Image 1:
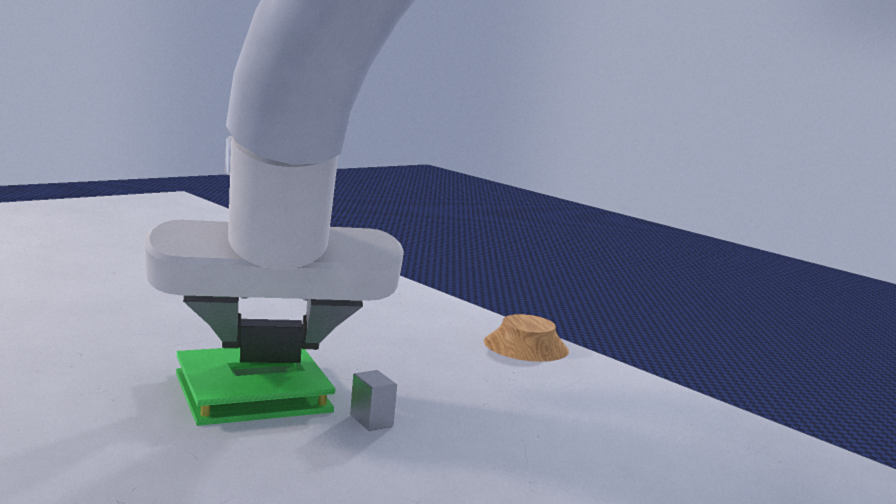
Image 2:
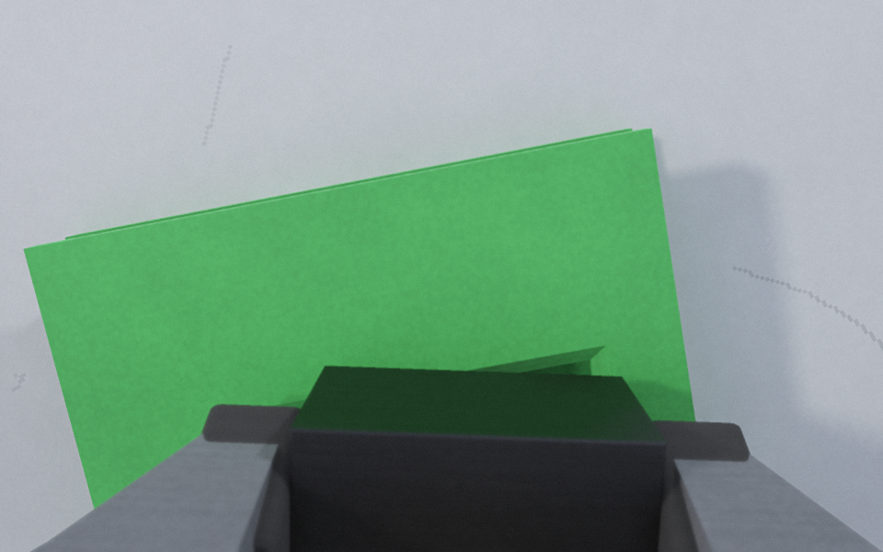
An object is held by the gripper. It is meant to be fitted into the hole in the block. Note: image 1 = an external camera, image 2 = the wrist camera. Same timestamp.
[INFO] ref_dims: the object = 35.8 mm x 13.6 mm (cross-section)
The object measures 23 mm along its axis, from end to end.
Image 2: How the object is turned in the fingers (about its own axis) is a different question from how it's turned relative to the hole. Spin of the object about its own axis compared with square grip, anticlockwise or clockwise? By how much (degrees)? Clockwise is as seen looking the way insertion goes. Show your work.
Across its leading end, its midline runs from (324, 418) to (617, 429)
Square in the fingers, that would run from (324, 418) to (617, 429)
So it's rolled about 0°
So: 0 degrees
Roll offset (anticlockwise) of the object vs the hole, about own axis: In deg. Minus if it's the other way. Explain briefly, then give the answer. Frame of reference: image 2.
Across its leading end, its midline runs from (324, 418) to (617, 429)
Matched to the hole, that would run from (327, 449) to (616, 398)
So it's rolled about 13° clockwise
So: -13
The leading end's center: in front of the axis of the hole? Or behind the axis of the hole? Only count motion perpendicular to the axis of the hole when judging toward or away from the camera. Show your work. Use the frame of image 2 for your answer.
Image 2: leading end at (470, 424), hole at (452, 452)
Image 1: leading end at (270, 358), hole at (266, 366)
Let g be the gap along the axis, d the offset away from image 2's camera, and s the offset to the right in image 2
s ≈ 2.4 mm
In image 2 it looks -3.4 mm out along the axis: 0.36 g + 0.93 d - 0.03 s = -3.4
In image 1 it looks 5.0 mm out along the axis: 0.93 g - 0.38 d + 0.03 s = 5.0
Solving: g = 3.3 mm, d = -4.9 mm
So: In front
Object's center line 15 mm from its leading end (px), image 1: (271, 335)
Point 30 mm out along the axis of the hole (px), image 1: (268, 319)
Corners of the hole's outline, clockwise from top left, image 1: (231, 364), (294, 359), (301, 369), (236, 374)
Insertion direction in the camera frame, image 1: [-0.10, 0.96, 0.24]
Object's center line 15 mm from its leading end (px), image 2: (473, 471)
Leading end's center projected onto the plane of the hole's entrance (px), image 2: (470, 415)
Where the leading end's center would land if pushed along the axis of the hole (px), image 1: (269, 363)
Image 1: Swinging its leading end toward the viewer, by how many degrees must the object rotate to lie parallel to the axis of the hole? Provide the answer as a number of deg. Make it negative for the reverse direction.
0
